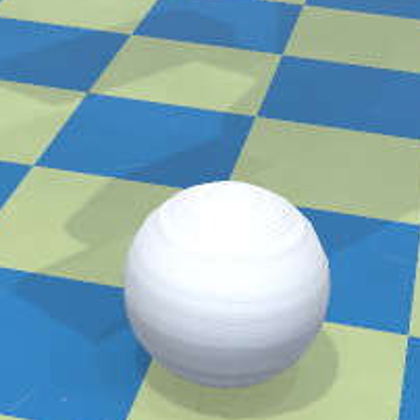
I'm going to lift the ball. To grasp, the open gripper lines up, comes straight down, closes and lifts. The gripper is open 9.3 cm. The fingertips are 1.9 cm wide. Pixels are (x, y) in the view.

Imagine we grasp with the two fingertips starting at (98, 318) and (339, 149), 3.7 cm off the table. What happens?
It slips out of the fingers as they lift.
